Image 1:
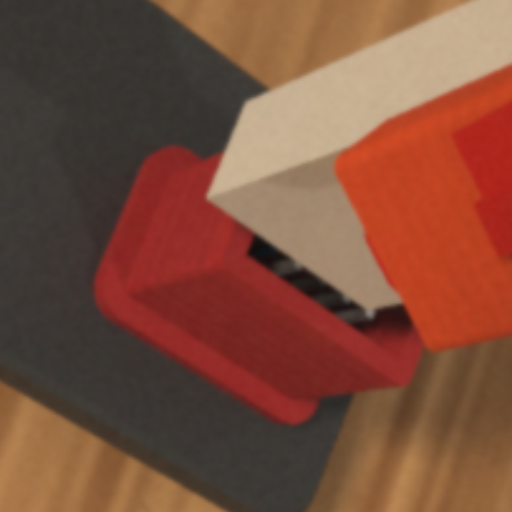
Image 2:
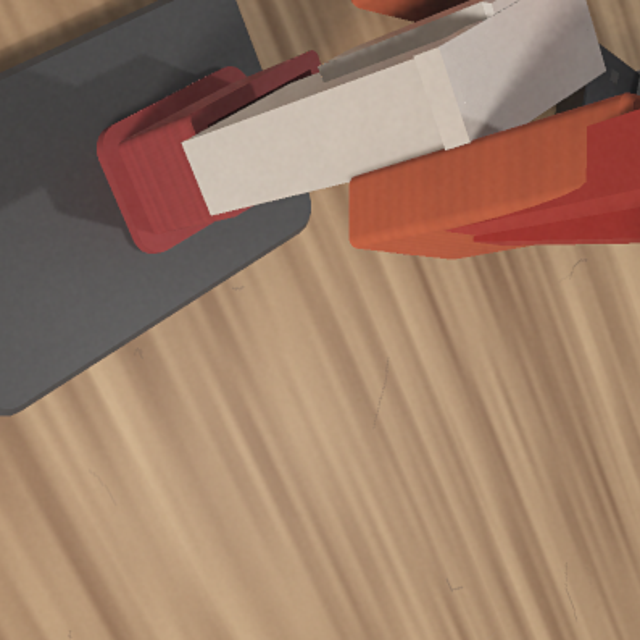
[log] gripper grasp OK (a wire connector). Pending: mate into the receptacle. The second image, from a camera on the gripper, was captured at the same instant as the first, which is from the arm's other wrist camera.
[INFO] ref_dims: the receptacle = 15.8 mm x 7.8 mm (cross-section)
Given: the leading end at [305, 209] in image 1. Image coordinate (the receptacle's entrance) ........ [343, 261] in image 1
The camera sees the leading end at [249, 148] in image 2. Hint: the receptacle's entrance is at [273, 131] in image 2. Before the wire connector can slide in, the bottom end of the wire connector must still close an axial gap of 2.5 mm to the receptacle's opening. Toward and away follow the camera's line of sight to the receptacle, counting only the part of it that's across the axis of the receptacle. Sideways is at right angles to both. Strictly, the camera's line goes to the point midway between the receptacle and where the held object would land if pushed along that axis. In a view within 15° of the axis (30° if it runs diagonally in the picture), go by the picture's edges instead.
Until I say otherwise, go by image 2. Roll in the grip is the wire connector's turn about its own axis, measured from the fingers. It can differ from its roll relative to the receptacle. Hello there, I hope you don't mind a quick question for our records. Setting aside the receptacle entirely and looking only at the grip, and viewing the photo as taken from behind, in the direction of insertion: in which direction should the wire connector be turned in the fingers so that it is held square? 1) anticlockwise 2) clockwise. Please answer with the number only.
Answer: 2

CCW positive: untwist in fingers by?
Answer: -31°

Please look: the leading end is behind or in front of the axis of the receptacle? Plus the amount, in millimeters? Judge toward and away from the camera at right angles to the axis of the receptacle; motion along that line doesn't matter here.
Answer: in front, 6 mm

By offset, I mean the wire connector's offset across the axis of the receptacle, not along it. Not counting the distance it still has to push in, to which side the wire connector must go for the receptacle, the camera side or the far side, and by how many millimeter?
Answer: To the far side, 6 mm.

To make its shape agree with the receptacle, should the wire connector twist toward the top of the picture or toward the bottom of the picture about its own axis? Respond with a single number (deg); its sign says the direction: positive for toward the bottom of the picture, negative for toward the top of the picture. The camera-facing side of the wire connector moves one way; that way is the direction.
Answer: 0

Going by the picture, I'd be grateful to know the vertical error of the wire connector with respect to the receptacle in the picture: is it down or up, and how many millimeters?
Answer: Down, 1 mm

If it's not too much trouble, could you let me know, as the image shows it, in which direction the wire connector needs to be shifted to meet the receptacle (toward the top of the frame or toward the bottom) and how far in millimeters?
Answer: Toward the top of the frame, 1 mm
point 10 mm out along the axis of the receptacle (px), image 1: [447, 235]
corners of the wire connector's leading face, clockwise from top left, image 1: [243, 103], [399, 219], [364, 310], [203, 199]
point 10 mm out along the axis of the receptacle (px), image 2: [349, 106]
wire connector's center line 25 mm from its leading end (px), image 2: [477, 75]
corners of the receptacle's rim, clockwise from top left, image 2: [207, 125], [310, 69], [335, 137], [235, 197]
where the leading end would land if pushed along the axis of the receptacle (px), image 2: [231, 154]
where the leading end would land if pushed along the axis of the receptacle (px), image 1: [281, 217]

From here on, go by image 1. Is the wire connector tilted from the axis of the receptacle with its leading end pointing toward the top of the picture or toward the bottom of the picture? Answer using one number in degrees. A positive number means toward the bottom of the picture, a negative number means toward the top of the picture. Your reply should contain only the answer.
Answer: 0
